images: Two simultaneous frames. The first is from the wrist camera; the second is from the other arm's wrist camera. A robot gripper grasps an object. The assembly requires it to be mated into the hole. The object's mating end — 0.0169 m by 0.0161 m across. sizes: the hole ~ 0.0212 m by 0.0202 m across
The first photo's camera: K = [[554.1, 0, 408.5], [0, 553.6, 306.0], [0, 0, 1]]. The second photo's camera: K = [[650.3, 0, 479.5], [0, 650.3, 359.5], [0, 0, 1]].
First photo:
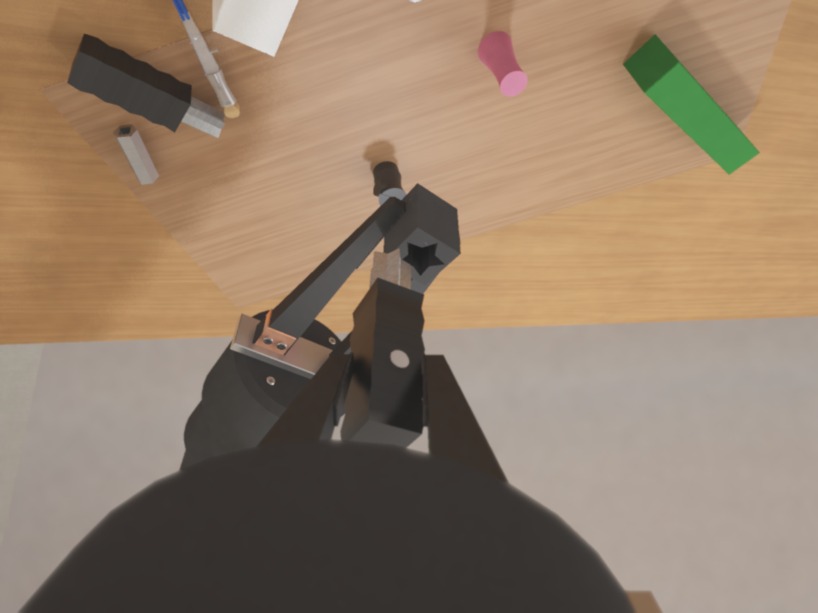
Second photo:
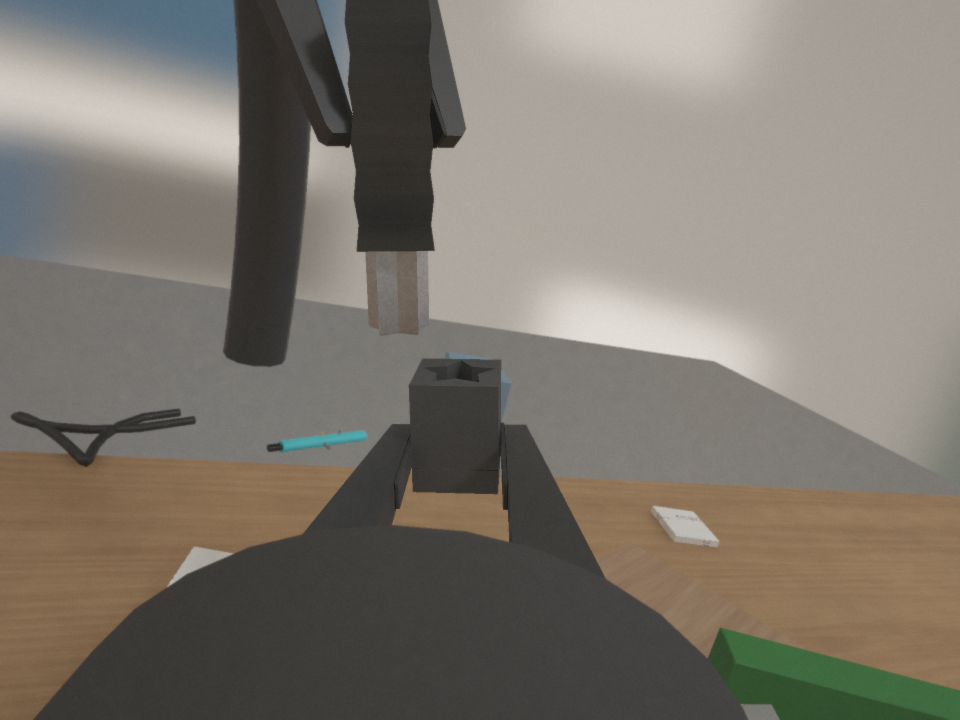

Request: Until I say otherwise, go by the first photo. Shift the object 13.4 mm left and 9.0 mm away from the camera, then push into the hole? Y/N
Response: No. That move goes the wrong way. Roll the object 9.7 degrees clockwise, as seen from its back end. Move the object 13.4 mm right and 9.0 mm away from the camera. Then push it straight in.
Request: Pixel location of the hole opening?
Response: (421, 258)
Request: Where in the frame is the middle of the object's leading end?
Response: (389, 261)
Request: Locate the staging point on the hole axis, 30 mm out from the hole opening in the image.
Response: (421, 308)
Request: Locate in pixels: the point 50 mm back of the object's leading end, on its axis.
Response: (384, 361)
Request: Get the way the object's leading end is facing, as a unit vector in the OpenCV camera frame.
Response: [0.01, -0.75, 0.66]
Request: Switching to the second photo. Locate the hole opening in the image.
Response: (457, 371)
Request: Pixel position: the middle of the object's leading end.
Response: (399, 328)
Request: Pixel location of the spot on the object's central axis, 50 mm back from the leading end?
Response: (392, 138)
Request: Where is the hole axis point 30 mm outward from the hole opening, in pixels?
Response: (456, 265)
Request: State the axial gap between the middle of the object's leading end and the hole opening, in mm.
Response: 12.5 mm
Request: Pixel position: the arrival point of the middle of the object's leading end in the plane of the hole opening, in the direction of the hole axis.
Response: (400, 371)
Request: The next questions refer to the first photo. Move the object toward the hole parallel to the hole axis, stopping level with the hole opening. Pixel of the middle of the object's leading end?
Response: (390, 241)
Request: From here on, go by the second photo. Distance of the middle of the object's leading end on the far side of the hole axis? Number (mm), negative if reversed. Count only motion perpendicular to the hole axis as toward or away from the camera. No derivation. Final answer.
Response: 1.6
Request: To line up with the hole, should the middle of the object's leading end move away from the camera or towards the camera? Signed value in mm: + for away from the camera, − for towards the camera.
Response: -1.6
